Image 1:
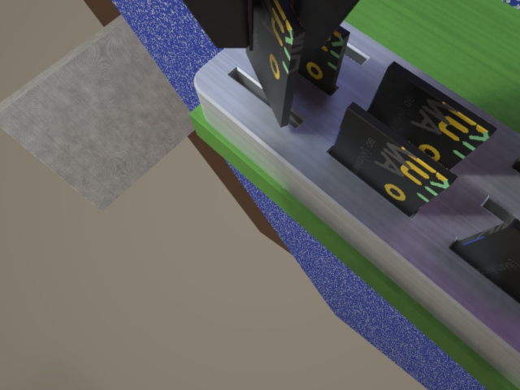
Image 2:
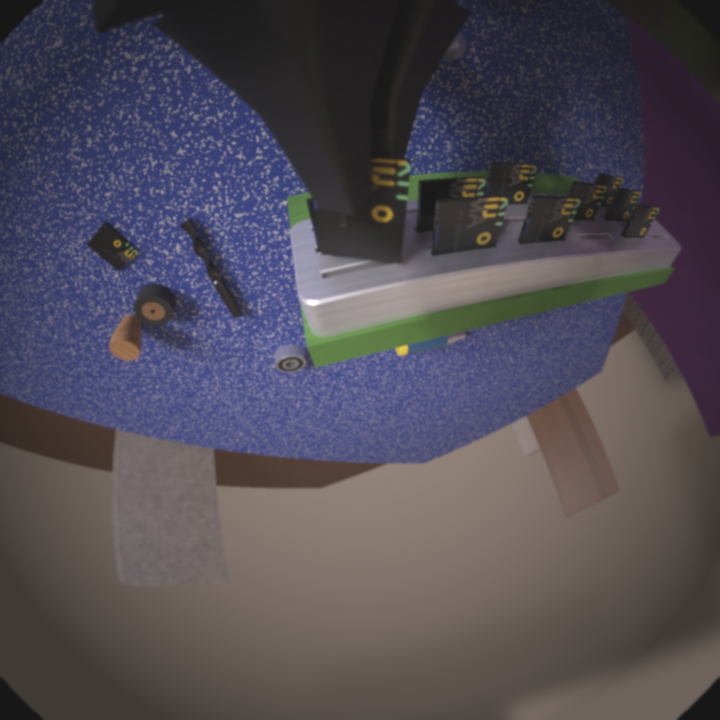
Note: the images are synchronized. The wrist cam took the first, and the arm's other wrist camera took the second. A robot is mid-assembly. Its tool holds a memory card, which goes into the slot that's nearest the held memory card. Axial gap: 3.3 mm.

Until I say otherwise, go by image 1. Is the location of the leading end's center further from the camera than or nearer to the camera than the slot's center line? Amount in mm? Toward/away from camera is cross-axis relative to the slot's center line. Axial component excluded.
Further, 0.1 mm

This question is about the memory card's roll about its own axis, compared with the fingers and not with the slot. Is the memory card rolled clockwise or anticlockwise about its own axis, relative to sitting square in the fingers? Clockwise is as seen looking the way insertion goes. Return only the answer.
Anticlockwise

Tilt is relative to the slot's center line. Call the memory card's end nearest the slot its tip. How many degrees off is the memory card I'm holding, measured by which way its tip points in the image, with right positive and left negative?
-2°

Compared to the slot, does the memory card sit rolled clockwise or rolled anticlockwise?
Clockwise

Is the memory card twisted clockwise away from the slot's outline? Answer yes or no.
Yes

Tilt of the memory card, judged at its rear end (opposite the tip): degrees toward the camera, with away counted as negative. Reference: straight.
3°

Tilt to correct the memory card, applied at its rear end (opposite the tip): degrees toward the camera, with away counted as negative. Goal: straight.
-3°
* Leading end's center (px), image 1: (266, 88)
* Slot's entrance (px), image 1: (265, 96)
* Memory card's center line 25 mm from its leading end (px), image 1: (269, 11)
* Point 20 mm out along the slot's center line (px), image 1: (264, 39)
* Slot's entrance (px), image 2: (361, 265)
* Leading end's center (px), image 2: (360, 256)
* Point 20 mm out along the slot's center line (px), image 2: (355, 209)
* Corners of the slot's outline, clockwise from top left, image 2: (321, 271), (398, 255), (401, 260), (322, 277)
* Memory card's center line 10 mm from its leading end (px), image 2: (360, 229)
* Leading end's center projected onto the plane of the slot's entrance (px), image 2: (361, 265)
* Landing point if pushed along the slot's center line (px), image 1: (266, 96)

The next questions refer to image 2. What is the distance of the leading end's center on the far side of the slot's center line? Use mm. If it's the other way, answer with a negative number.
0.3
